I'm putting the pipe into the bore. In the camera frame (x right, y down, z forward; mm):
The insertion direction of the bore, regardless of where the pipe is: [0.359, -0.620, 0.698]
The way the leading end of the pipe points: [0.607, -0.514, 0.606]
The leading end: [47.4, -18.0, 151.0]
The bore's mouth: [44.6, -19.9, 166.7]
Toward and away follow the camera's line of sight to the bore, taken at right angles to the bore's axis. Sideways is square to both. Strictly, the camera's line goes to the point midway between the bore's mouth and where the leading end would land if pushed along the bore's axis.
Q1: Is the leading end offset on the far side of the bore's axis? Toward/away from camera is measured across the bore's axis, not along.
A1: no
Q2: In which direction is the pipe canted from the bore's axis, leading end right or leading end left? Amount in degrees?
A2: right, 16°
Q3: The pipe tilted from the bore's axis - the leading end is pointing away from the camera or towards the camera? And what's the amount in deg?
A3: 0°
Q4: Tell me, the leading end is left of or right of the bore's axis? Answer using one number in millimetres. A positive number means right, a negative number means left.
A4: 6.8
